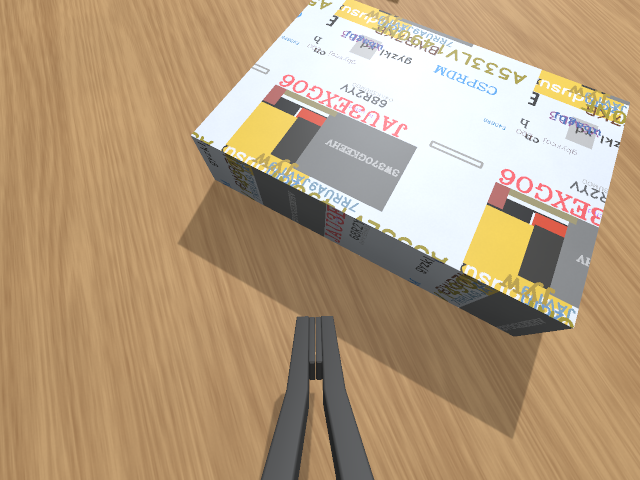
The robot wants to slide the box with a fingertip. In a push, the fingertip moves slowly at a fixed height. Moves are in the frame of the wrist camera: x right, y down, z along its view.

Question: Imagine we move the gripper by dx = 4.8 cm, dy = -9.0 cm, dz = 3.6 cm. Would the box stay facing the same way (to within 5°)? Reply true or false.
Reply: true

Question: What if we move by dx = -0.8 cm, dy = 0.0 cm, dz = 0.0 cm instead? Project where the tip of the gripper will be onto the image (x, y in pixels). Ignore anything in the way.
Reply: (294, 325)

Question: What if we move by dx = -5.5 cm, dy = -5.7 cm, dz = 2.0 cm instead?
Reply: (192, 185)

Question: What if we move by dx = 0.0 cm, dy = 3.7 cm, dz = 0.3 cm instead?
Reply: (315, 415)
